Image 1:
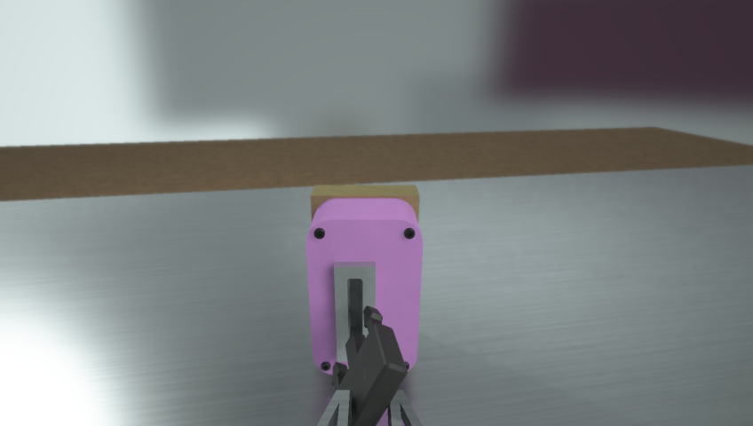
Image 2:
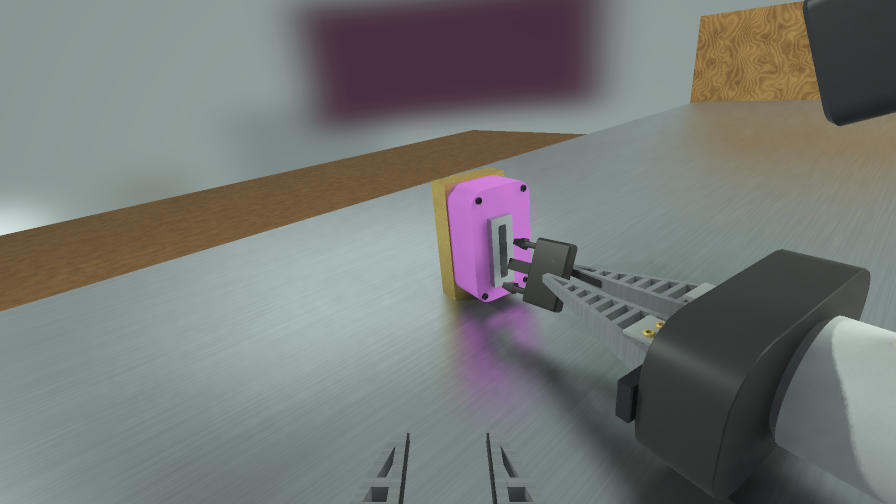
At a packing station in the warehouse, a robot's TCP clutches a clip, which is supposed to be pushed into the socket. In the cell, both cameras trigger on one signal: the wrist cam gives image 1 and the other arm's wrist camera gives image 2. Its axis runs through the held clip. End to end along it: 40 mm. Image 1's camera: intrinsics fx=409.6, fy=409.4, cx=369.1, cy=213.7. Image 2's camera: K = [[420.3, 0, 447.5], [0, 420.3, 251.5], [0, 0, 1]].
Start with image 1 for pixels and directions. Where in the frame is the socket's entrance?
x=355, y=316

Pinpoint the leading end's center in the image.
x=354, y=339

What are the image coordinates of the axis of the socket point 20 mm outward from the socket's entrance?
x=353, y=349

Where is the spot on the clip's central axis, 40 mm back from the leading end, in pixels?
x=369, y=417

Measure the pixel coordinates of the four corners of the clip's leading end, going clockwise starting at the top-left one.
x=366, y=305, x=378, y=309, x=343, y=371, x=331, y=368

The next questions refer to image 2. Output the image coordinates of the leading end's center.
x=510, y=263

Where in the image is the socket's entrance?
x=503, y=251

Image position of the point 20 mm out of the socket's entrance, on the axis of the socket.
x=525, y=261

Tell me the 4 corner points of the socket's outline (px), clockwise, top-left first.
x=498, y=226, x=505, y=223, x=508, y=275, x=500, y=278

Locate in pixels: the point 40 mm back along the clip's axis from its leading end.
x=566, y=279

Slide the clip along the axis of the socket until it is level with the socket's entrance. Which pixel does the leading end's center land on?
x=503, y=260

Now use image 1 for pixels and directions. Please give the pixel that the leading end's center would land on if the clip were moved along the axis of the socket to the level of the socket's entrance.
x=355, y=328

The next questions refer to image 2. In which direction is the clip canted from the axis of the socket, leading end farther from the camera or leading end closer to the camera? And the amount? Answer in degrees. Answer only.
closer, 5°

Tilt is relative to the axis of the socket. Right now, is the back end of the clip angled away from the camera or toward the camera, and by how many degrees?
Away from the camera, 5 degrees

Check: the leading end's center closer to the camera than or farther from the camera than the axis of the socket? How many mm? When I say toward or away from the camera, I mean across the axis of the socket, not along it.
farther, 3 mm

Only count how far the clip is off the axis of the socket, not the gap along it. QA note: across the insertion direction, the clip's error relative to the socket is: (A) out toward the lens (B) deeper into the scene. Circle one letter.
B

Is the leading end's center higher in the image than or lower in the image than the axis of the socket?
lower

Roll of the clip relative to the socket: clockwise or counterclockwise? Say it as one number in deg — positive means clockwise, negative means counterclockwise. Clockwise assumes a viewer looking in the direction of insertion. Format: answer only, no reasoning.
27

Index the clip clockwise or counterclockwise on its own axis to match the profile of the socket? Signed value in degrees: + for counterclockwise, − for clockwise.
27

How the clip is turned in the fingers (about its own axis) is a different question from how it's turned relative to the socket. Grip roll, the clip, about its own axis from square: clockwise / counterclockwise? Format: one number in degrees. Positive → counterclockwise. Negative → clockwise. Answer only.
-27

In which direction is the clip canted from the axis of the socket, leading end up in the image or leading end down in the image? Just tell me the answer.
down

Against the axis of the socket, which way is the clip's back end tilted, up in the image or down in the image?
up

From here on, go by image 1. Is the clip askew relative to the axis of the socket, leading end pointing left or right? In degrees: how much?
left, 8°

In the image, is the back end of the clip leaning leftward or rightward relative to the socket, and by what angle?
Rightward, 8°
